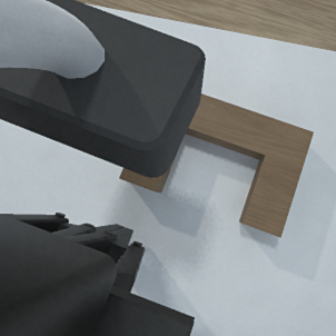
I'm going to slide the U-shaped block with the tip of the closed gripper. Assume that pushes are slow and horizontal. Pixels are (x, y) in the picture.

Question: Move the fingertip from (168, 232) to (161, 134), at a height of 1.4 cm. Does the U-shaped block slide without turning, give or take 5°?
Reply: No
